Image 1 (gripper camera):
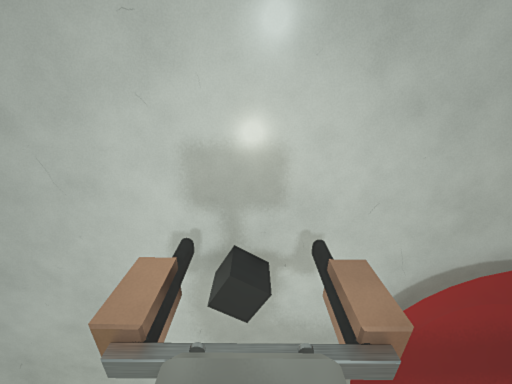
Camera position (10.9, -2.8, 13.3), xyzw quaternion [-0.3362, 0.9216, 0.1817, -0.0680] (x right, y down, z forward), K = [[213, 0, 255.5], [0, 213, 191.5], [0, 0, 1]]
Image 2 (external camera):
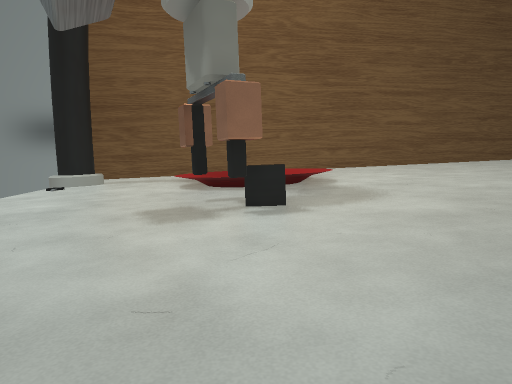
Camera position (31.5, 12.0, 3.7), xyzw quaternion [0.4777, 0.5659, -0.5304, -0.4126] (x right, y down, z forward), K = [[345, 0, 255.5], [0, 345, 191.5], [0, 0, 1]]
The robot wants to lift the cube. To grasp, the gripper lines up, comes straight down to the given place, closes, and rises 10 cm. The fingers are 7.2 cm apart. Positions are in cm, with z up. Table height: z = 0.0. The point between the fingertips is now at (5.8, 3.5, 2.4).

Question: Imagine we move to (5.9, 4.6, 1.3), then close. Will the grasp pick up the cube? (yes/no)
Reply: no

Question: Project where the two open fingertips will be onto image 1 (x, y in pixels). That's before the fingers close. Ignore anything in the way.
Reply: (188, 245) and (294, 246)

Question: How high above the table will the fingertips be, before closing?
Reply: 1.3 cm
